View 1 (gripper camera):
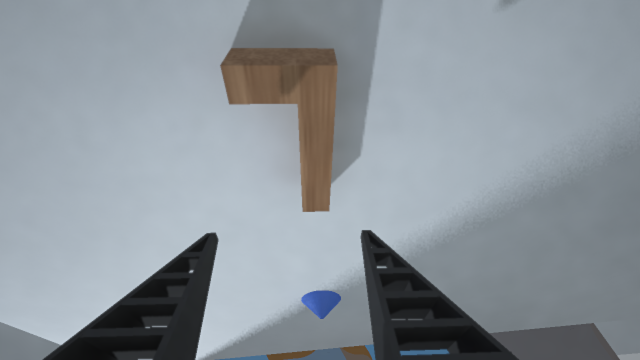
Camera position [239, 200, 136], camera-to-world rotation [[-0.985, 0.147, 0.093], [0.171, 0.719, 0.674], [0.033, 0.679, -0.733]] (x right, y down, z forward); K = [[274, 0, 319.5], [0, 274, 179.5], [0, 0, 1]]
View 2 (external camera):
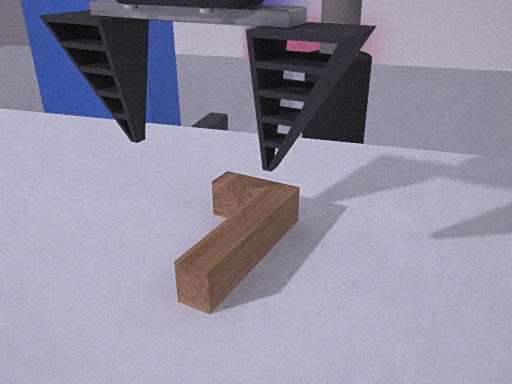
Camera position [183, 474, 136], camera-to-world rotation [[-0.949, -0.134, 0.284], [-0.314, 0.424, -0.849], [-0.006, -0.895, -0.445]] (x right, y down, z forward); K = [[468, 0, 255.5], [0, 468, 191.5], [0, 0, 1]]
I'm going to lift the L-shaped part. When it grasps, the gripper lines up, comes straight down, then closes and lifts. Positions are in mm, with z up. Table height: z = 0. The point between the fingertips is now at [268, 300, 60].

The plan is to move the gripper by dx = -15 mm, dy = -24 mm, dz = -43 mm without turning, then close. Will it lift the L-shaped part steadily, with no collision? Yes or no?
Yes
